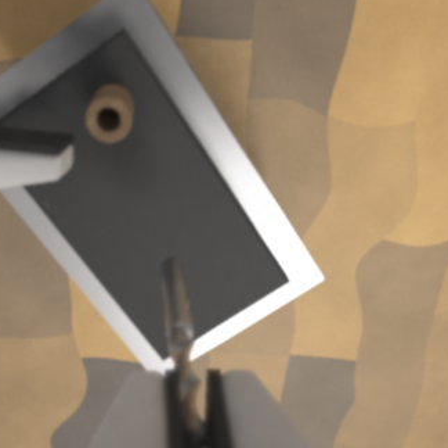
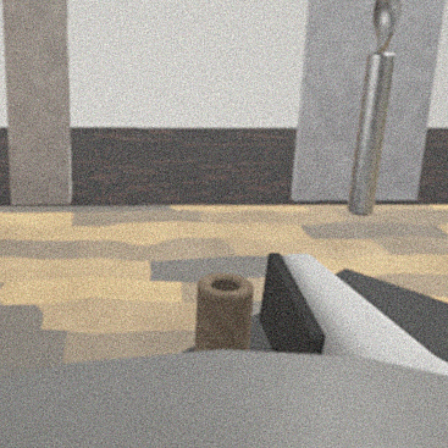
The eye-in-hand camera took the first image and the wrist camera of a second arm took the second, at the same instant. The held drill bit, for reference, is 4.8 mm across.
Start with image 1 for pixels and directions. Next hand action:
Move the held drill bit 15.2 mm left and 29.3 mm toward the camera. Then push it straight in.
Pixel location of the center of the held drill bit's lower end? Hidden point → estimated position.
(171, 266)
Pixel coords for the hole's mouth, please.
(108, 119)
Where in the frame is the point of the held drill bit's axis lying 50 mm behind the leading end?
(188, 397)
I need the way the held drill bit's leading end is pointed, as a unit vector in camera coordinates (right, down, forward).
[-0.09, -0.44, 0.89]
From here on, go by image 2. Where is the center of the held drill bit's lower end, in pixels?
(359, 212)
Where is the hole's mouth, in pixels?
(225, 283)
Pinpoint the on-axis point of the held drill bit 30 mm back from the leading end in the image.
(381, 56)
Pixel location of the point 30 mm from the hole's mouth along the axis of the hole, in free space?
(235, 111)
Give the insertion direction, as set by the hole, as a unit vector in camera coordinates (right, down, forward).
[-0.01, 0.96, 0.29]
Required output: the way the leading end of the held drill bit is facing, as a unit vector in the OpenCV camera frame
[-0.04, 0.97, 0.26]
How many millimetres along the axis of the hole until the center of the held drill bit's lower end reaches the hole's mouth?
7.3 mm
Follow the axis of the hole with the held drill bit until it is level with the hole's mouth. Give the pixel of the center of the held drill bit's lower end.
(355, 247)
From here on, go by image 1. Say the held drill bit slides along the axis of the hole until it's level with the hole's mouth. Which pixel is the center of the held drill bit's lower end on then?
(170, 254)
